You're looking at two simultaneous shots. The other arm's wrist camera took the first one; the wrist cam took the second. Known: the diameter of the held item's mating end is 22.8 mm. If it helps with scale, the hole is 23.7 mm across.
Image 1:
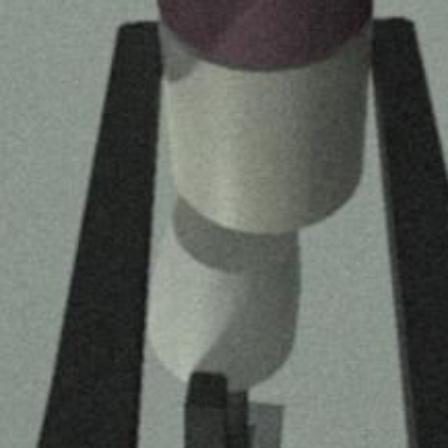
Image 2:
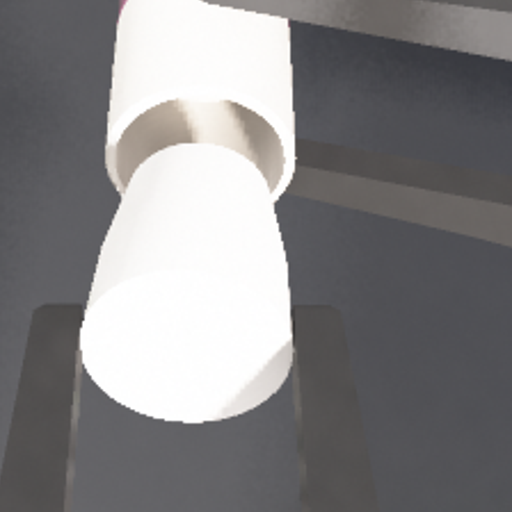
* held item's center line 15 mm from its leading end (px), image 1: (228, 279)

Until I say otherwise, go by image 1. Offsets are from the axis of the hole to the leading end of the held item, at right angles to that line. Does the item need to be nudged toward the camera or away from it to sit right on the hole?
Toward it

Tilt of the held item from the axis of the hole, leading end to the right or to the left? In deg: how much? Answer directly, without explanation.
right, 6°

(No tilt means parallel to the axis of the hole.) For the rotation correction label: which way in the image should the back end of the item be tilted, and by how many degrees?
Right, 6°
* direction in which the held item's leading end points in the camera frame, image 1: [0.09, -0.73, -0.68]
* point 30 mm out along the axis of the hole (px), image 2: (195, 326)

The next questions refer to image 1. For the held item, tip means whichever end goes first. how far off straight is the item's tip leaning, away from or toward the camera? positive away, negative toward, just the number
-3°

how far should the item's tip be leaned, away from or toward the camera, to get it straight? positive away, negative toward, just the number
+3°
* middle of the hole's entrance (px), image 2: (199, 162)
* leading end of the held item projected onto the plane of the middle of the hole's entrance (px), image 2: (200, 135)
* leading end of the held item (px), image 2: (198, 202)
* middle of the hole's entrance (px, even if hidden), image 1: (268, 160)
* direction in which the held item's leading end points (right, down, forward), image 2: [0.06, -0.68, 0.73]
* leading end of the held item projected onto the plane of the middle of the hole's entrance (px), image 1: (232, 158)
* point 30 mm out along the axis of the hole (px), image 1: (270, 293)
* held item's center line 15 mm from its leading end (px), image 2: (192, 278)
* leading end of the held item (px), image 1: (235, 220)
